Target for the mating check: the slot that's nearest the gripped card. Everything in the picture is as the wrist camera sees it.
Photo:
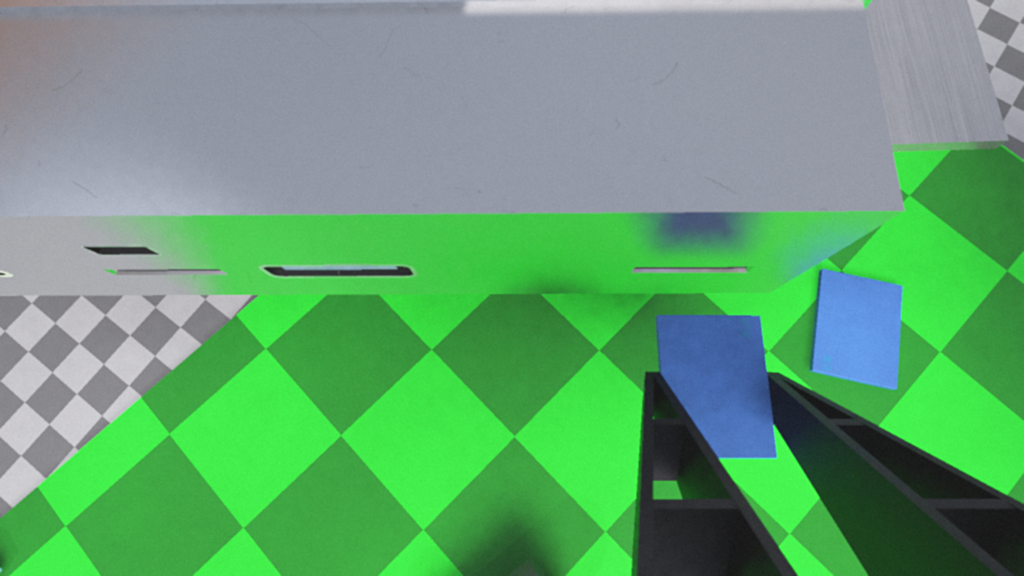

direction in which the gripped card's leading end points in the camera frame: [0.00, -0.96, 0.27]
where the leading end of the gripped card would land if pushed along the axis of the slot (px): (704, 281)
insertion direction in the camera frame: [0.00, -0.96, 0.27]
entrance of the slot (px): (691, 269)
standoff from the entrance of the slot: 8.4 mm
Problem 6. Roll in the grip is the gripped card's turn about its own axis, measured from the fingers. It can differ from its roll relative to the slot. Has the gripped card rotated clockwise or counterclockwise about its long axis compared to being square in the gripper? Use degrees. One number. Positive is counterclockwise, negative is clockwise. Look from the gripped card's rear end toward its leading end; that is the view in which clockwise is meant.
0
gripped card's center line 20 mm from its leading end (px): (715, 402)
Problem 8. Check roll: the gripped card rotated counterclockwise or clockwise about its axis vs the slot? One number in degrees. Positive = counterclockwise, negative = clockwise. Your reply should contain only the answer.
-2
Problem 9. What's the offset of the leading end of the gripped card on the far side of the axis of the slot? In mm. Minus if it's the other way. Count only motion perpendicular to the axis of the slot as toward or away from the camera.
+10.8
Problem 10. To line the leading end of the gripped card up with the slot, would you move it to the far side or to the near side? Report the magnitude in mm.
10.8 mm to the near side
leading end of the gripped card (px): (707, 315)
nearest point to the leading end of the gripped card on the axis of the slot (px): (695, 306)
